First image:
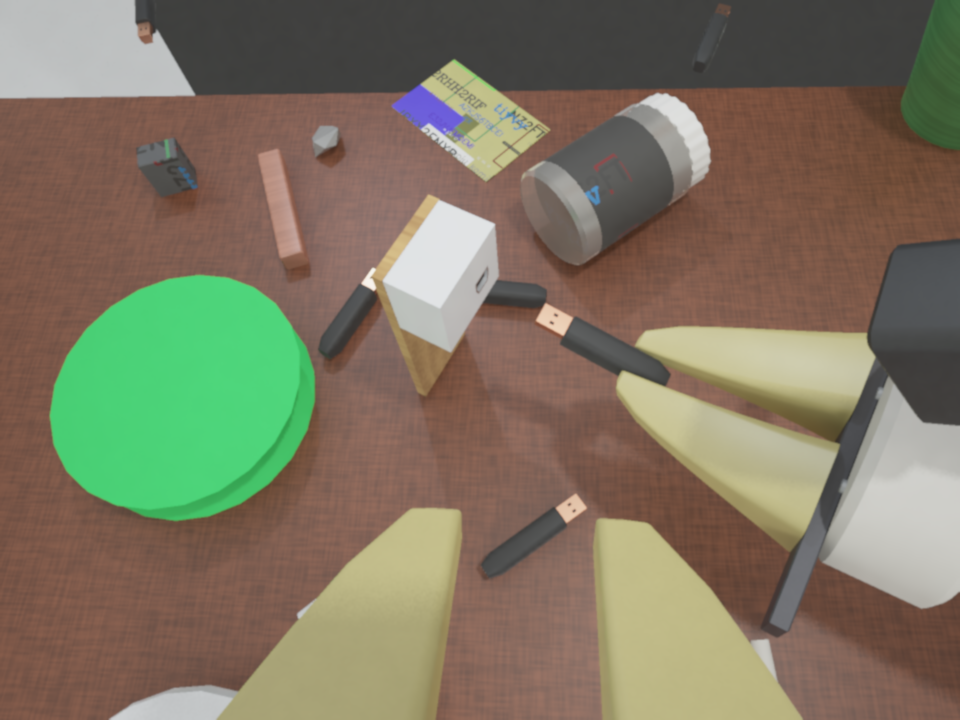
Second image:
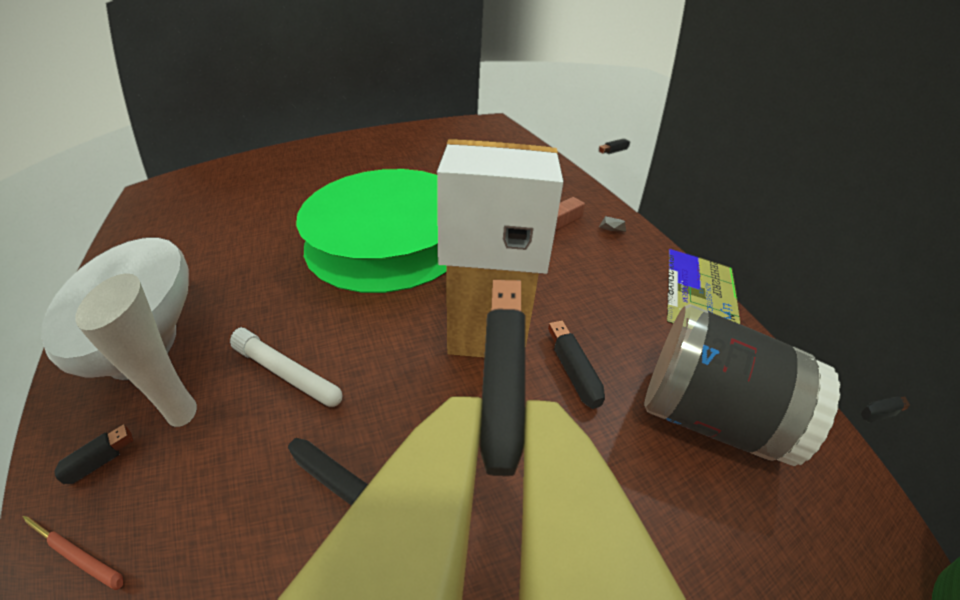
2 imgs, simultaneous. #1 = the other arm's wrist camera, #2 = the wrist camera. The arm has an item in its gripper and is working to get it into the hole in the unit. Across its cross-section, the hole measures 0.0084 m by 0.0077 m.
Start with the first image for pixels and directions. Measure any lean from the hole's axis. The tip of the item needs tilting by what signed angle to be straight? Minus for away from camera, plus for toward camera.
-10.5°
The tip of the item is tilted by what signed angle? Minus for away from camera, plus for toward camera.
+10.5°
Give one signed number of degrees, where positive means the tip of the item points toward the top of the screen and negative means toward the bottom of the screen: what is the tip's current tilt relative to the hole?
3.6
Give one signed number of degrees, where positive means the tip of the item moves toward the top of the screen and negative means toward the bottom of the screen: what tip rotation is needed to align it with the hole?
-3.6
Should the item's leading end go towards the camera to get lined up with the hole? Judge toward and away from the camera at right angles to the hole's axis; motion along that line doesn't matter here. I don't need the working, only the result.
No
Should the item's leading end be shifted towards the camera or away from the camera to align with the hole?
Away
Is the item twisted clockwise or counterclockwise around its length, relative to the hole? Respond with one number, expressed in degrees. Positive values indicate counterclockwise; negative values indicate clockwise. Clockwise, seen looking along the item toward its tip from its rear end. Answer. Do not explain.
3.2
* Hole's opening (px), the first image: (482, 281)
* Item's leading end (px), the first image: (539, 315)
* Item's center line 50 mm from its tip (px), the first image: (655, 377)
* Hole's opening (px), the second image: (517, 237)
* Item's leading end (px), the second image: (506, 287)
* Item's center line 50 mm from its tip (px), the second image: (501, 456)
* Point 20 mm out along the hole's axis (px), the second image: (517, 274)
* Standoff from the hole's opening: 26.5 mm
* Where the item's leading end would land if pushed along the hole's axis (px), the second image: (508, 237)
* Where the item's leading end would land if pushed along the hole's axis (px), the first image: (478, 287)
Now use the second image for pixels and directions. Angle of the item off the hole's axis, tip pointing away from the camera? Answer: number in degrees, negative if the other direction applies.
-11.1
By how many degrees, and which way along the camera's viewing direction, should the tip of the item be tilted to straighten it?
11.1° away from the camera
